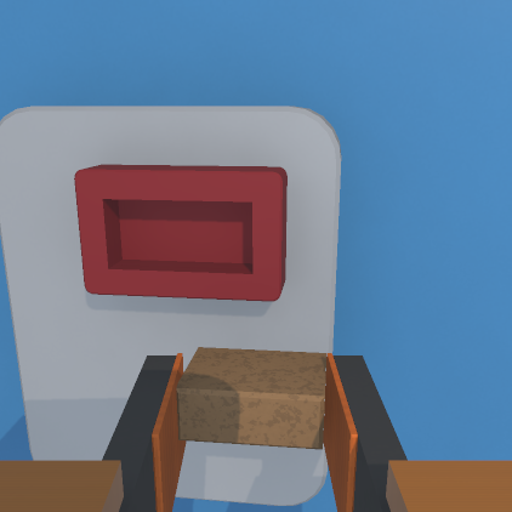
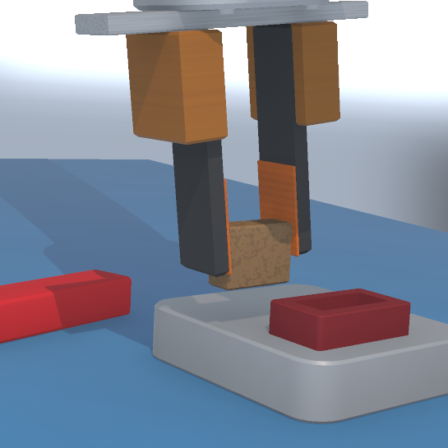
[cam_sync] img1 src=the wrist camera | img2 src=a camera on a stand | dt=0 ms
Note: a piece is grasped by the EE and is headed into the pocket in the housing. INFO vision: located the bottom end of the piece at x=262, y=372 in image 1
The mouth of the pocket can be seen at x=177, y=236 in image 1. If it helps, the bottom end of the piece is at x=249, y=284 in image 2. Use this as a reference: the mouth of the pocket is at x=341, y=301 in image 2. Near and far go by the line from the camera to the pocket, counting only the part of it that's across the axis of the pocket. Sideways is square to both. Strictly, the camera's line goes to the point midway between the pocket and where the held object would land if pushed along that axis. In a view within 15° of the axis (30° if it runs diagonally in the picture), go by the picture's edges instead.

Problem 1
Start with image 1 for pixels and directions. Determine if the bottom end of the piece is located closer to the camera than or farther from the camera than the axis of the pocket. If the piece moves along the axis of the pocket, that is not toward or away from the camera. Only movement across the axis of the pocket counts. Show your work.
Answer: Image 1: leading end at x=262, y=372, pocket at x=177, y=236
Image 2: leading end at x=249, y=284, pocket at x=341, y=301
Let g be the gap along the axis, d the offset away from image 1's camera, and s the offset to the right in image 1
s ≈ 29.1 mm
In image 1 it looks 3.8 mm out along the axis: 0.32 g + 0.88 d - 0.34 s = 3.8
In image 2 it looks 3.7 mm out along the axis: 0.98 g + 0.21 d - 0.05 s = 3.7
Solving: g = 2.1 mm, d = 14.8 mm
Answer: Farther

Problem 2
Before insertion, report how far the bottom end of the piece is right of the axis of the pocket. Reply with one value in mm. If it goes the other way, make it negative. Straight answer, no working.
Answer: 29.1
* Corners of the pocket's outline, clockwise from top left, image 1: x=102, y=199, x=252, y=202, x=252, y=274, x=108, y=269
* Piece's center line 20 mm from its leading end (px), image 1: x=249, y=417
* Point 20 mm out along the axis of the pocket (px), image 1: x=148, y=260
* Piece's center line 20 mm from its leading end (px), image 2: x=252, y=225
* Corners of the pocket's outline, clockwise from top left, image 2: x=293, y=301, x=359, y=292, x=389, y=300, x=322, y=310
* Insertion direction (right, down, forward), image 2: [-0.06, 0.99, 0.12]
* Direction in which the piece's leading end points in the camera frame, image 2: [-0.06, 0.99, 0.13]
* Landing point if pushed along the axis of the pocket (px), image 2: x=249, y=290
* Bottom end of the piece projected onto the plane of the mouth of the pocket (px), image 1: x=263, y=368
